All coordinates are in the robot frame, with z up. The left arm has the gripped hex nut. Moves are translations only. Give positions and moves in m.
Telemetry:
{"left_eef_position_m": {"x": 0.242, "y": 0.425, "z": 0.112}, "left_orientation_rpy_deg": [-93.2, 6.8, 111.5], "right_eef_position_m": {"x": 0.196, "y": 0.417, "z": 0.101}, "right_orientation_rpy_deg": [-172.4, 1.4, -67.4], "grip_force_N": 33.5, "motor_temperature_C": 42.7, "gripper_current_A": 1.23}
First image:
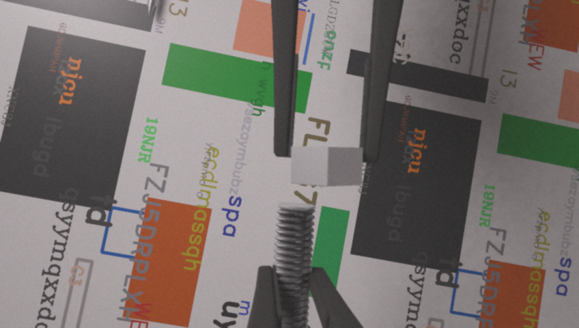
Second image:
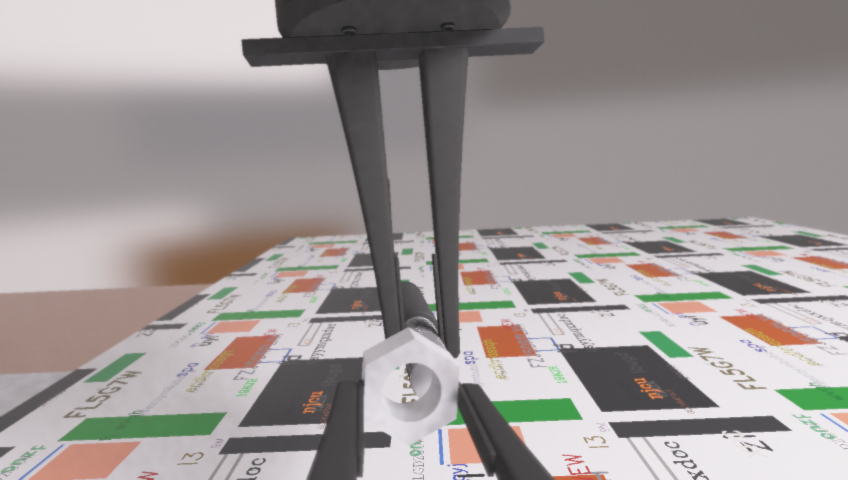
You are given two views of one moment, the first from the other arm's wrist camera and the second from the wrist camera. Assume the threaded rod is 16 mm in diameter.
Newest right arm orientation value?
[-172.4, 1.4, -67.4]
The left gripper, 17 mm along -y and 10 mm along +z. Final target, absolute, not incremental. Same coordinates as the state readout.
{"x": 0.242, "y": 0.408, "z": 0.122}
